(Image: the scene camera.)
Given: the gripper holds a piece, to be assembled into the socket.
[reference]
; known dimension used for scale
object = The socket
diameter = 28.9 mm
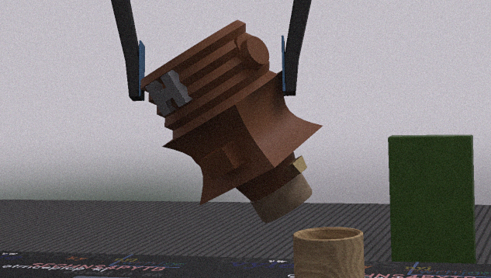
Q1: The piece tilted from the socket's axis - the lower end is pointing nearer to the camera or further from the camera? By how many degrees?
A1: 2° further
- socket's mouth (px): (327, 233)
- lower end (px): (288, 207)
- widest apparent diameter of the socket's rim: 61 px
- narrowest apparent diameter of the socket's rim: 11 px
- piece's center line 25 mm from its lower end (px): (260, 162)
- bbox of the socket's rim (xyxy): [297, 227, 358, 239]
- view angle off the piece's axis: 81°
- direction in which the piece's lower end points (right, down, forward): [0.53, 0.85, 0.07]
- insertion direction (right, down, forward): [0.04, 1.00, 0.06]
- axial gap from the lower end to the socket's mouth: 12.9 mm
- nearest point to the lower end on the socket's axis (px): (327, 206)
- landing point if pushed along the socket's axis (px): (289, 234)
